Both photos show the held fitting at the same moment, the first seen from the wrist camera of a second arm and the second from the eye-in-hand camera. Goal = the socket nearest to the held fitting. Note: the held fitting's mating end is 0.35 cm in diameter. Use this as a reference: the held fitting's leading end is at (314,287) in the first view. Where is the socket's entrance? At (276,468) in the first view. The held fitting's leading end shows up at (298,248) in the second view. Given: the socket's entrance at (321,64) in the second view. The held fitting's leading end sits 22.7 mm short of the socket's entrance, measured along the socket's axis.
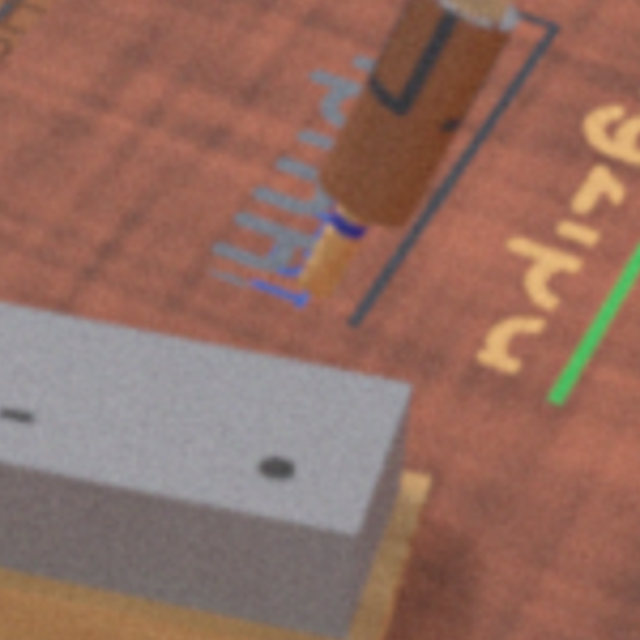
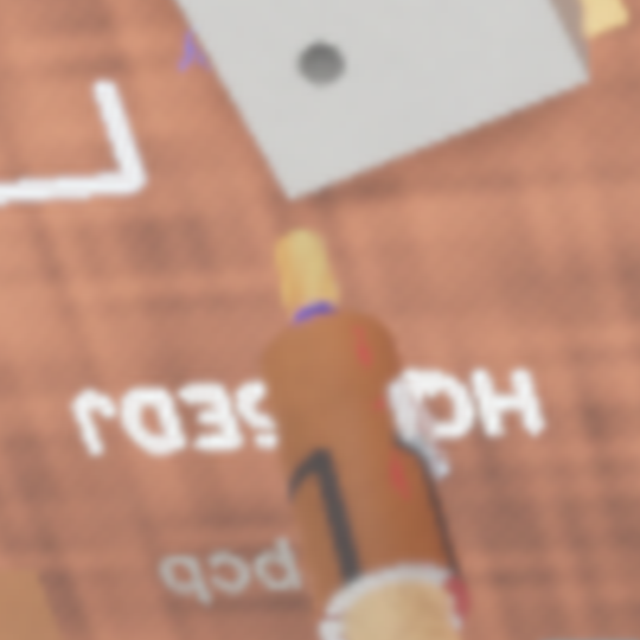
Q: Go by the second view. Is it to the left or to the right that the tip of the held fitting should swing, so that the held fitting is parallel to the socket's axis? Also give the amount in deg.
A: right, 16 degrees
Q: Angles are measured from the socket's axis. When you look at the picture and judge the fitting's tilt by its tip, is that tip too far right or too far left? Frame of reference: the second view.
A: The tip is too far left.
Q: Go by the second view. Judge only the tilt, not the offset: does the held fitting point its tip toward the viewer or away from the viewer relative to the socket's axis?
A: toward
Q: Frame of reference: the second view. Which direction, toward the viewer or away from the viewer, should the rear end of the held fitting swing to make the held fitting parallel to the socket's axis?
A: toward
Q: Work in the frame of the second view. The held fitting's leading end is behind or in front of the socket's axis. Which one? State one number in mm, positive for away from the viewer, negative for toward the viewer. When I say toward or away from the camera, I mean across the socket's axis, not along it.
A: +2.9
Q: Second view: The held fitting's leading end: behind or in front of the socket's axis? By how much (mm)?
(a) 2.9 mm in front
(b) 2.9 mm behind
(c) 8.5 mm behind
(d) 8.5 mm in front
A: b
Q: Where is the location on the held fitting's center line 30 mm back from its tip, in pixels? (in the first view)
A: (456,22)
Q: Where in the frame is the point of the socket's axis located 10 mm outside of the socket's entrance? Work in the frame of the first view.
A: (283,385)
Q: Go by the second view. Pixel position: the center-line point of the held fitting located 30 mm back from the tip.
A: (387,582)
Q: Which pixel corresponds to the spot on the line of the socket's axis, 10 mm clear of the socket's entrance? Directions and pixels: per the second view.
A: (313,126)
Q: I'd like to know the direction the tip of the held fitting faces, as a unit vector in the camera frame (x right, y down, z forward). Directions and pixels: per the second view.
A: [-0.24, -0.66, 0.71]
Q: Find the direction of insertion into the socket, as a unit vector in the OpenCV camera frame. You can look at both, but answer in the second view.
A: [0.00, -0.47, 0.89]
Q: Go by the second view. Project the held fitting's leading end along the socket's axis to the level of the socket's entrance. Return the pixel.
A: (318,96)
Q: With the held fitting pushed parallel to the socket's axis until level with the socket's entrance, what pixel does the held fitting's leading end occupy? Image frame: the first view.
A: (297,482)
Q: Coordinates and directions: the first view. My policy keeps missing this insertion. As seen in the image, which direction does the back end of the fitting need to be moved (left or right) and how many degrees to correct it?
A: Left, 20 degrees
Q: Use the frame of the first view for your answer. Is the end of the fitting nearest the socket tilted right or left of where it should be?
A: left
